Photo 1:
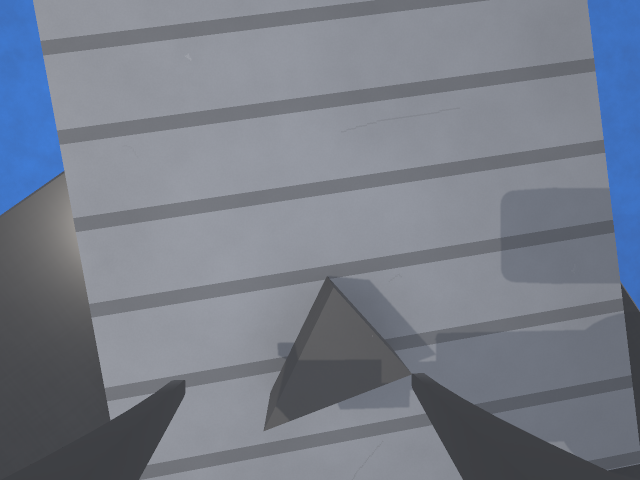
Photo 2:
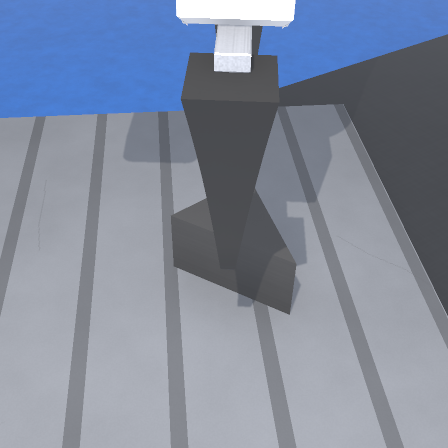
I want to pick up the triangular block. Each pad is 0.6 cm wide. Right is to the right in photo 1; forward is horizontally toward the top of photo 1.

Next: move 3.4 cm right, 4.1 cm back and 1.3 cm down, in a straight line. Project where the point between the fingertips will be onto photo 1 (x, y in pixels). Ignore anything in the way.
(382, 464)

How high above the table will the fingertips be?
4.7 cm

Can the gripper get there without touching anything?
Yes.
